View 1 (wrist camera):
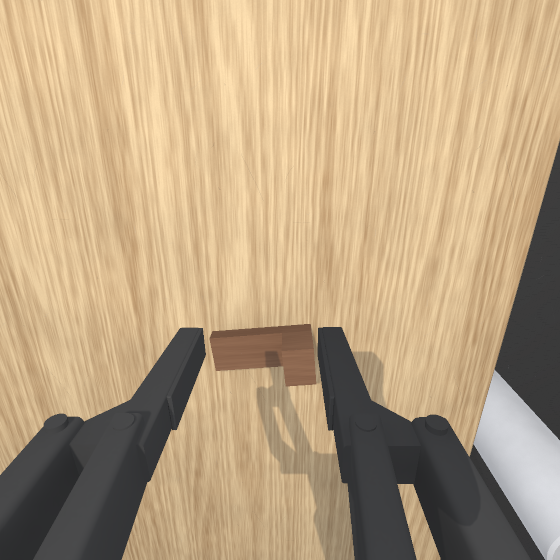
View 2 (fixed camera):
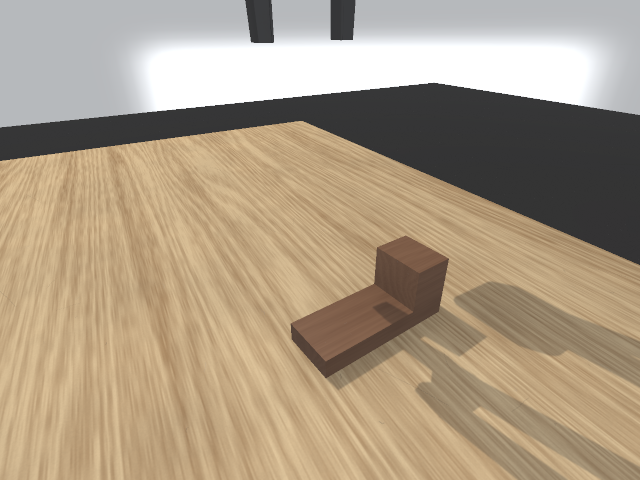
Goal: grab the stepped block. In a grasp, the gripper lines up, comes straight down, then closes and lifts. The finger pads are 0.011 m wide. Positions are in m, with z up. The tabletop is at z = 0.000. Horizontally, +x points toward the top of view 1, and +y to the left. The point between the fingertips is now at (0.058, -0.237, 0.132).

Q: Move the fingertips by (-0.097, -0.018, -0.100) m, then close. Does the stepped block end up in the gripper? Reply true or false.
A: true

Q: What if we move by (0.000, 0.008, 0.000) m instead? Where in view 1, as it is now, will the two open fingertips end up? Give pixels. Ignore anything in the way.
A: (183, 341) and (296, 340)

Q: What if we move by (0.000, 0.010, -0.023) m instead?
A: (194, 312) and (290, 311)
